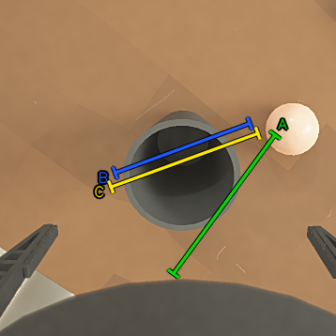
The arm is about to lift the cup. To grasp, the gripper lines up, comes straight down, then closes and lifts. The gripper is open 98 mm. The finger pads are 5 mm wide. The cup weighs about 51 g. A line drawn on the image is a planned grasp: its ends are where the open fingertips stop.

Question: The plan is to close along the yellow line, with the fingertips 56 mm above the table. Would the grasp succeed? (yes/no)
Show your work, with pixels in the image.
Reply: Open fingertips: (110, 187) and (257, 133)
Way in: clear.
The fingers overlap it by 33 mm from their tips.
Width at the pads: 63 mm
Once gripped, the pads press on it about 10° from head-on.
Weight: about 51 g
Center of mass: (182, 155), 0 mm horizontally from the middle of where it's gripped
The pads can hold that.
Answer: yes
